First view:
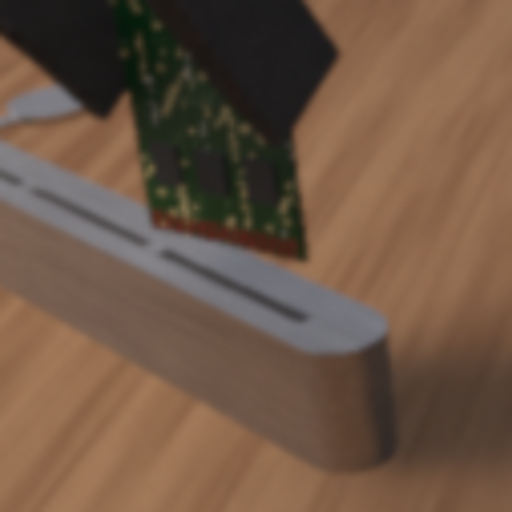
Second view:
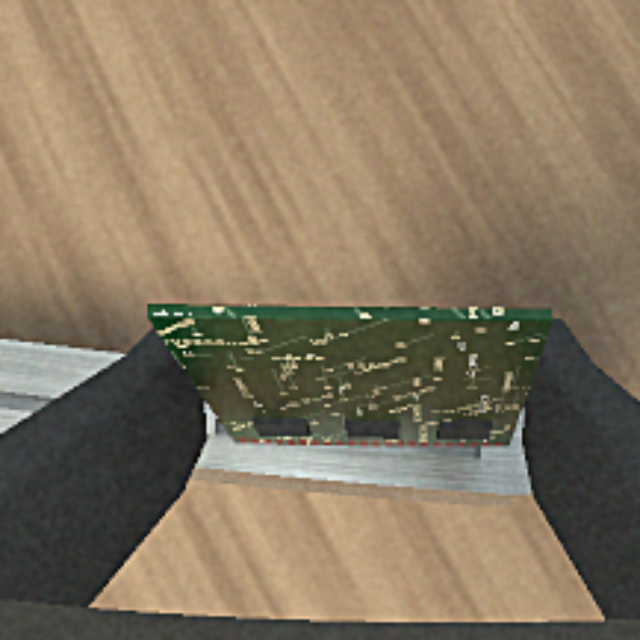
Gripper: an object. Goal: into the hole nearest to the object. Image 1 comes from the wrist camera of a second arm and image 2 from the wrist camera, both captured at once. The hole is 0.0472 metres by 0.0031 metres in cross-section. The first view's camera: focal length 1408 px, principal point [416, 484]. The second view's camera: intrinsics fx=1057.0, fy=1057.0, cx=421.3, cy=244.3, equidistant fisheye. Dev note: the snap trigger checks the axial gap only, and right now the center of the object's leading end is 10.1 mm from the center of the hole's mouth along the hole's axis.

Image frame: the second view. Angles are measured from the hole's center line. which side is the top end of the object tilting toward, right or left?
left
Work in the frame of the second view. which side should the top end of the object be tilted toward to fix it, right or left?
right
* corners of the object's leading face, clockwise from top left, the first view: [152, 228], [158, 226], [308, 260], [301, 263]
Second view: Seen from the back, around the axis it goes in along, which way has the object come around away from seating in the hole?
Counterclockwise
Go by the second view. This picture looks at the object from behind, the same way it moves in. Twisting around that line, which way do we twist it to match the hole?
Clockwise.
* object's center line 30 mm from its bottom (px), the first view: [201, 81]
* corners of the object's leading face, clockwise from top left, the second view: [238, 434], [506, 438], [506, 447], [237, 443]
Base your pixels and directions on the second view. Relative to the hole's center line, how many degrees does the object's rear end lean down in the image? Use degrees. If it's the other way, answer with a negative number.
-5
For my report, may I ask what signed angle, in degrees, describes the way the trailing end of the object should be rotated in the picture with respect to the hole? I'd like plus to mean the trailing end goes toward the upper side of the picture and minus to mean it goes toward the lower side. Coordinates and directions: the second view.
-5°
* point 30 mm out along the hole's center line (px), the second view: [358, 410]
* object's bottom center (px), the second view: [371, 442]
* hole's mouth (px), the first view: [229, 283]
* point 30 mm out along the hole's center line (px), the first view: [206, 135]
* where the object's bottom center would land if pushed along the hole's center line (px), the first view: [233, 292]
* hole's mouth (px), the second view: [348, 438]
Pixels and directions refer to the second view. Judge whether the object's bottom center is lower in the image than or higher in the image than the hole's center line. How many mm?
lower, 1.9 mm
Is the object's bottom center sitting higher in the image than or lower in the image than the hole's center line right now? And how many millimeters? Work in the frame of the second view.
lower, 1.9 mm
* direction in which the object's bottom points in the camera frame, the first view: [0.09, 0.89, 0.44]
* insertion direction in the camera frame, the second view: [-0.11, 0.32, 0.94]
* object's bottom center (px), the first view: [226, 244]
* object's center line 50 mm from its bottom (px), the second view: [353, 346]
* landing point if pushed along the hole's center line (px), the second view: [367, 449]
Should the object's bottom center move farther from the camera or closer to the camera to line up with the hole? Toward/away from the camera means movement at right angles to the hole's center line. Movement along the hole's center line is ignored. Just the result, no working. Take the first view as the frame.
farther
